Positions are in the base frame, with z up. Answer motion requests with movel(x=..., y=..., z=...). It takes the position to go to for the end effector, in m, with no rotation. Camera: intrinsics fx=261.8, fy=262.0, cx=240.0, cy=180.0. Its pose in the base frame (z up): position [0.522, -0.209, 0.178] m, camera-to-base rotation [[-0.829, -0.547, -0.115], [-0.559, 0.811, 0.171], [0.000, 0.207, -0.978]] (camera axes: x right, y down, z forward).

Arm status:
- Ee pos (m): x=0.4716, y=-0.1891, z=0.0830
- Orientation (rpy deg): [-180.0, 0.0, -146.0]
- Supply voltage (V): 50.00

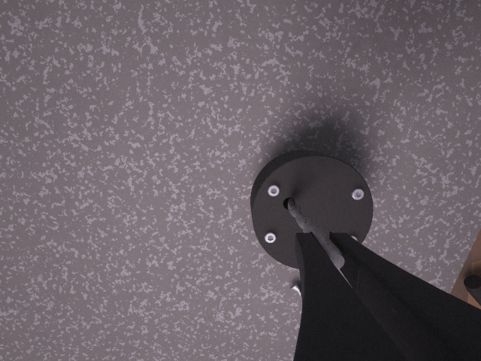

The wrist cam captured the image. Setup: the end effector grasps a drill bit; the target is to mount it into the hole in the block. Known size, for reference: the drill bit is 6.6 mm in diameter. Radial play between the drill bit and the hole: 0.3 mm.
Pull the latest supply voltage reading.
50.00 V

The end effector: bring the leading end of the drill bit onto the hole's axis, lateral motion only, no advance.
movel(x=0.4711, y=-0.1884, z=0.0830)

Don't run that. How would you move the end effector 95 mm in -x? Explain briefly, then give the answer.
Now at x=0.4716, y=-0.1891, z=0.0830
Move by x=-0.0950, y=0.0000, z=0.0000
x: 0.4716 - 0.0950 = 0.3766
y: -0.1891 + 0.0000 = -0.1891
z: 0.0830 + 0.0000 = 0.0830
=> movel(x=0.3766, y=-0.1891, z=0.0830)
